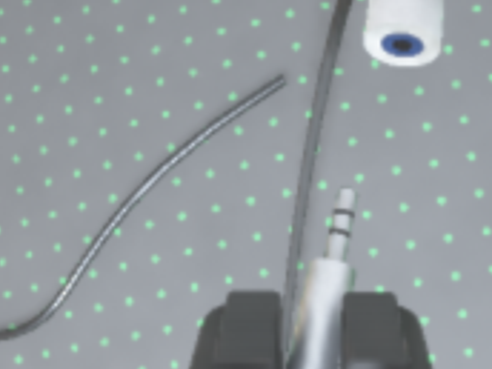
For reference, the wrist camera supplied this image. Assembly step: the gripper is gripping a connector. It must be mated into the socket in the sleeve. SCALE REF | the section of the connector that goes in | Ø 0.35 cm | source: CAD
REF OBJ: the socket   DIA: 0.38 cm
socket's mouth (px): (402, 45)
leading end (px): (348, 190)
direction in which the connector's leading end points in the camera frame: [0.20, -0.96, 0.19]
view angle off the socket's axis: 55 degrees
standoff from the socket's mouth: 28.2 mm
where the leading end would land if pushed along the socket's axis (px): (366, 50)

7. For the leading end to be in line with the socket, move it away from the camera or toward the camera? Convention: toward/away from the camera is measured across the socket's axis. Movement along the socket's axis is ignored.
toward

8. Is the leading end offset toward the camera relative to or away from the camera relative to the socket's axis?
away

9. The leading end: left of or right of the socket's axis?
left

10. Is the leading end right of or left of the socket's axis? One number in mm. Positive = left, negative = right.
6.2

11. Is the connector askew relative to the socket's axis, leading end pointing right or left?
right

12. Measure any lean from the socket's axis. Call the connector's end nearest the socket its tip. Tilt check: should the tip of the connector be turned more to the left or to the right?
left
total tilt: 4 degrees
